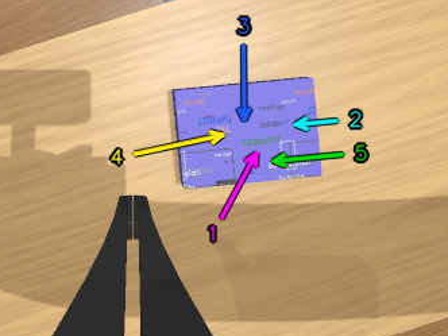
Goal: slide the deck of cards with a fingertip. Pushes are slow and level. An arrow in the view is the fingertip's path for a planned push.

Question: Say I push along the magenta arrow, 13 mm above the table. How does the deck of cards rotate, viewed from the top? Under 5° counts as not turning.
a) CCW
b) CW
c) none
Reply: a
